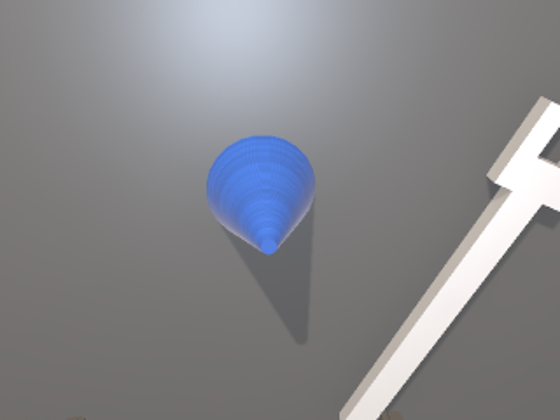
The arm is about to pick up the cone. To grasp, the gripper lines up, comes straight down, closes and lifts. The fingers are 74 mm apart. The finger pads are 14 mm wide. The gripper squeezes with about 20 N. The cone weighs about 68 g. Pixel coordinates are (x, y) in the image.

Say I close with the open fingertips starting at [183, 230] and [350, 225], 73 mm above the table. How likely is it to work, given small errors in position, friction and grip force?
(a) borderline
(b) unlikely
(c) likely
b
